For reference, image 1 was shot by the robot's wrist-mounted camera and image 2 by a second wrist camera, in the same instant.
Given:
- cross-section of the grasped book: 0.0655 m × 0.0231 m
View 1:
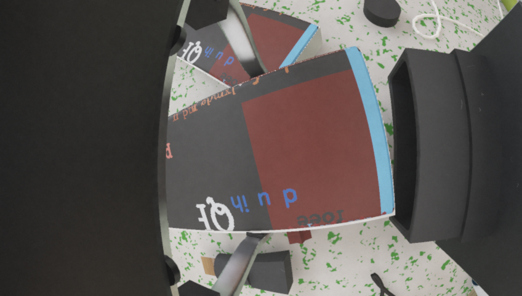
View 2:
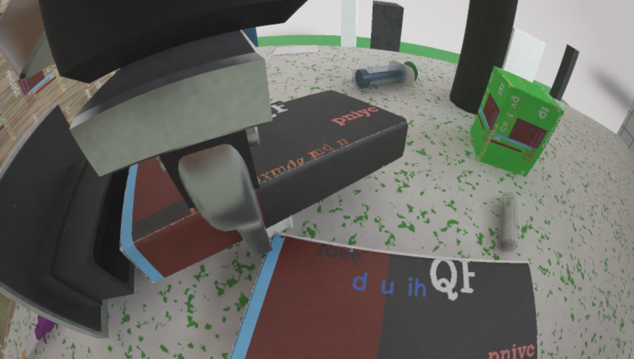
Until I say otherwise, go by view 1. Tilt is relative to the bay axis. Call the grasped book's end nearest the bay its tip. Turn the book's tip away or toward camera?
away
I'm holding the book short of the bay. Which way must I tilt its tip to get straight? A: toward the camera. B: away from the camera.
B
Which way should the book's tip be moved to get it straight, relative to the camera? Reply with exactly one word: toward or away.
away
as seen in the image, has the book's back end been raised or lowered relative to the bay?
it's been lowered.
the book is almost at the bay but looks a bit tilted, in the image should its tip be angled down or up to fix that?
its tip should be angled down.
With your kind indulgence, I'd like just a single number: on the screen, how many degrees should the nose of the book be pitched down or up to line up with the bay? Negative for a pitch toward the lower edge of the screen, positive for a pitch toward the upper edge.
-13°
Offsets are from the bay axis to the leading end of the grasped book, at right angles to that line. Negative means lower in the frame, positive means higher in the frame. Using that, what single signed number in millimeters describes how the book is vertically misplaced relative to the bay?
+6.2 mm
